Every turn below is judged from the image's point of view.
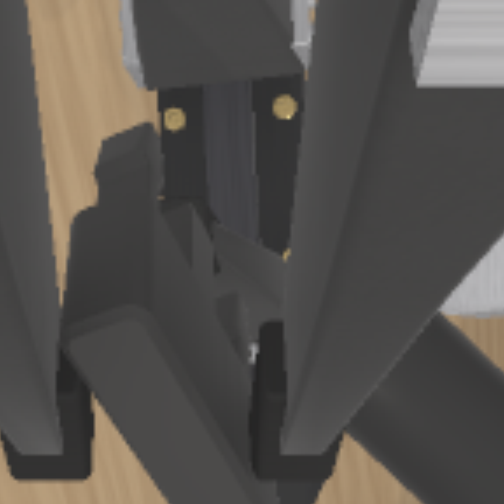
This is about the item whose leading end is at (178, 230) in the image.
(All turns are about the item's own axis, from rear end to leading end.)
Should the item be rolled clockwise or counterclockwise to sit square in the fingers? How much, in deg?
Clockwise, 24°
